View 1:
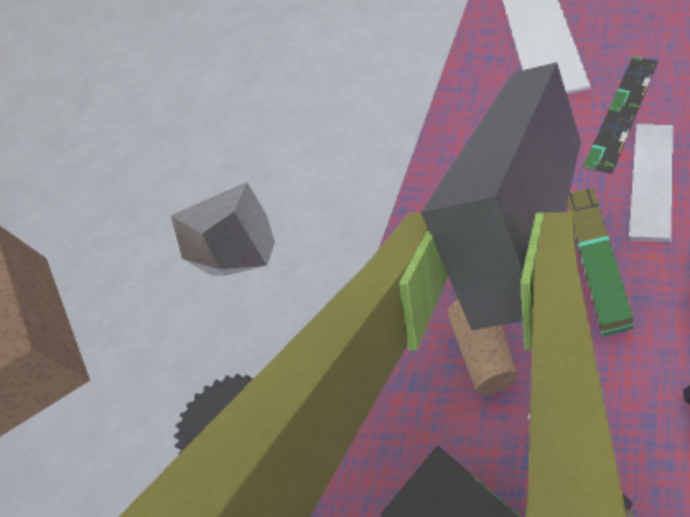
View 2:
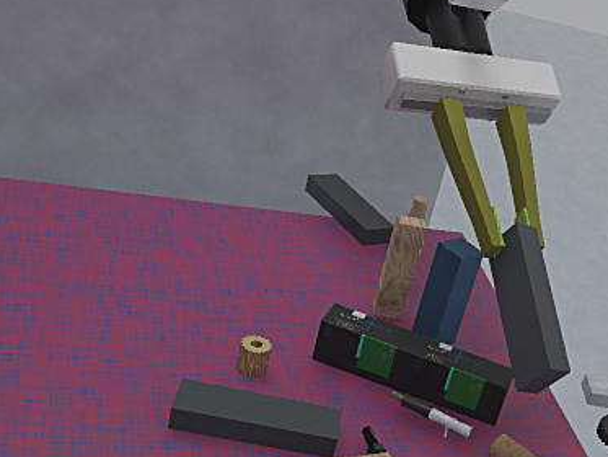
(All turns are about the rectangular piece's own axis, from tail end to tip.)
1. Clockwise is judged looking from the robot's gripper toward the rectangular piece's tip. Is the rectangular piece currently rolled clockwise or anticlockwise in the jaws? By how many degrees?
15° anticlockwise
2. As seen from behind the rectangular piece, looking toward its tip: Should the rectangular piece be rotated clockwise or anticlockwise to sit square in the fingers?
Clockwise
